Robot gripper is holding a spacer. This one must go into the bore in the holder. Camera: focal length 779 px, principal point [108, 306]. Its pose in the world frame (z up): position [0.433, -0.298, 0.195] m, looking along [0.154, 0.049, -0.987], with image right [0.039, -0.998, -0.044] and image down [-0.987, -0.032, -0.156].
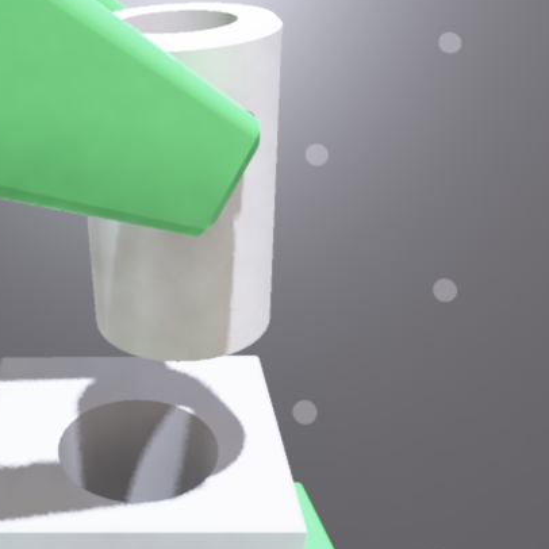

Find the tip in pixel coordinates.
[182, 313]
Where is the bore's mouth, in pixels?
[137, 446]
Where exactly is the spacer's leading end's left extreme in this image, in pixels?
[96, 315]
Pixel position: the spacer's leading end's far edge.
[180, 273]
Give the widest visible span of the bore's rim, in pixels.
161 px
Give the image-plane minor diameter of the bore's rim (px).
102 px
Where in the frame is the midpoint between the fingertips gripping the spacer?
[197, 134]
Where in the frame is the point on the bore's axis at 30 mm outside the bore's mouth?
[137, 223]
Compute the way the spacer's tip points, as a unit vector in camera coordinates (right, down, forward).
[0.07, 0.86, 0.50]
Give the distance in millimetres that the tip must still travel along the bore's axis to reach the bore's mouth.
20 mm
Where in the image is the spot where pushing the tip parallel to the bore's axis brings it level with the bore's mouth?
[177, 453]
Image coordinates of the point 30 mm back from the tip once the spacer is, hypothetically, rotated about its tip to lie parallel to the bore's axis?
[190, 30]
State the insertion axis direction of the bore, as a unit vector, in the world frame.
[-0.79, -0.02, -0.61]
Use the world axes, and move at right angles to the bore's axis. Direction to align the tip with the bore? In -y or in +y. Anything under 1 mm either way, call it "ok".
+y
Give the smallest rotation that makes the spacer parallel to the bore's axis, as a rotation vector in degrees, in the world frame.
[2, 2, -2]
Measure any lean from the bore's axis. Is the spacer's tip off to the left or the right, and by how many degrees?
The right, 3°
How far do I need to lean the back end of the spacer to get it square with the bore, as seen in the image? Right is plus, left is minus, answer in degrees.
3°
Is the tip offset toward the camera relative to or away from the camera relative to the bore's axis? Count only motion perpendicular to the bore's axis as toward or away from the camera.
Toward
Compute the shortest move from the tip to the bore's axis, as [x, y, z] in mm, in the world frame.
[0.6, 5.0, -1.0]
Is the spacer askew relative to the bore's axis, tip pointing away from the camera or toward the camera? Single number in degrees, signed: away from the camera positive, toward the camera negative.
2
